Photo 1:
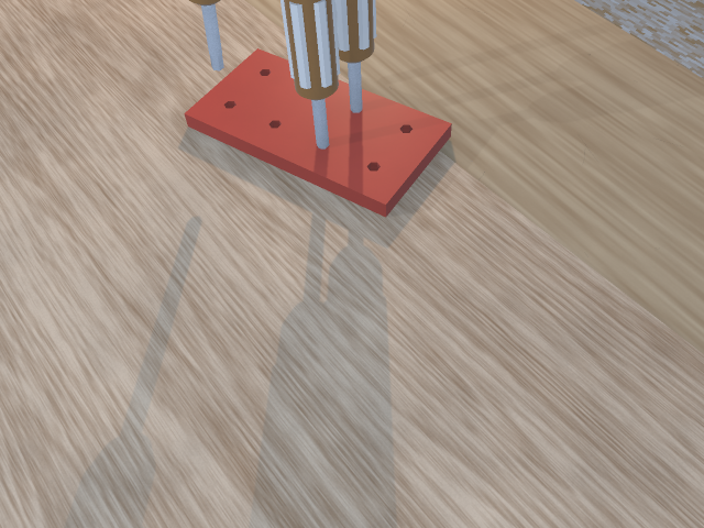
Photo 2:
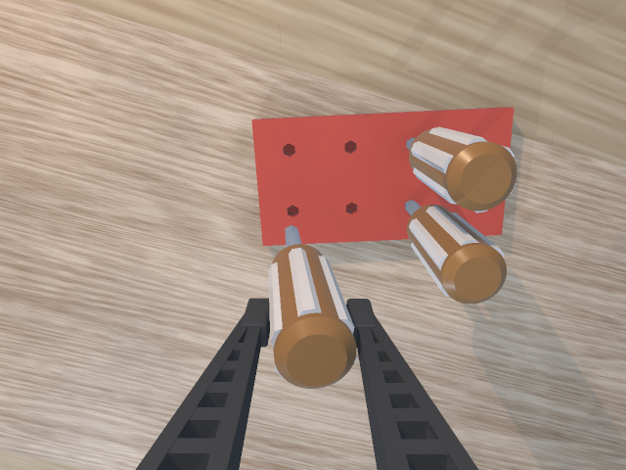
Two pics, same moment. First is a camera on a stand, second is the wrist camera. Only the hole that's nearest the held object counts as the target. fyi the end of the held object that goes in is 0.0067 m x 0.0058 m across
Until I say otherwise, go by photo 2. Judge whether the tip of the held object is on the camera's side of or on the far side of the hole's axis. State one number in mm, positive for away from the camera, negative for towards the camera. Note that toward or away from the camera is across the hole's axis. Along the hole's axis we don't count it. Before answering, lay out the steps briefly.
Photo 2: tip at [291, 231], hole at [292, 211]
Photo 1: tip at [217, 67], hole at [230, 104]
Let g be the gap along the axis, d the offset away from photo 2's camera, and s the offset to the right in photo 2
s ≈ 0.6 mm
In photo 2 it looks 9.5 mm out along the axis: 0.26 g + 0.97 d = 9.5
In photo 1 it looks 19.9 mm out along the axis: 0.77 g - 0.33 d - 0.54 s = 19.9
Solving: g = 27.3 mm, d = 2.5 mm
Answer: 2.5

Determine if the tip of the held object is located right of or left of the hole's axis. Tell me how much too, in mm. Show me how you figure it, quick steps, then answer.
Tip at [291, 231], hole at [292, 211]
Gap along the axis ≈ 27.3 mm
Pushed straight in, it lands at [293, 215]
Its miss has a component of 1.1 px right
Scale that way ≈ 1.87 px/mm
Offset = 1.1 / 1.87 = 0.6 mm
Answer: 0.6 mm right

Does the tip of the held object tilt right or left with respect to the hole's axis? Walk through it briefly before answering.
Tip at [291, 231]
50 mm back along its center line: [299, 273]
If it were straight, that would be at [285, 273]
The difference has a component of 14.0 px right
At about 2.75 px/mm, that's 14.0 / 2.75 = 5.1 mm
Its tail end leans asin(5.1 / 50) = 6° that way, so its tip points left
Answer: left

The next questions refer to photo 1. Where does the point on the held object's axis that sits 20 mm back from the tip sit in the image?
[213, 36]

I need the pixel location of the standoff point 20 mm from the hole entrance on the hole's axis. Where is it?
[223, 75]

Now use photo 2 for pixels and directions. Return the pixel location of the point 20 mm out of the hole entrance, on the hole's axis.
[291, 221]

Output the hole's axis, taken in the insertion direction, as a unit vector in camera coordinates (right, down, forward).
[-0.01, -0.31, 0.95]

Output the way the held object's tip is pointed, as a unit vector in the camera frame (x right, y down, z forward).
[-0.11, -0.32, 0.94]

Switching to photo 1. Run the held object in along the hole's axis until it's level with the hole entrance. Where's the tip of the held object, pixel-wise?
[227, 107]

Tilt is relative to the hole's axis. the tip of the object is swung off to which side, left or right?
left

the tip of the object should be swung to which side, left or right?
right
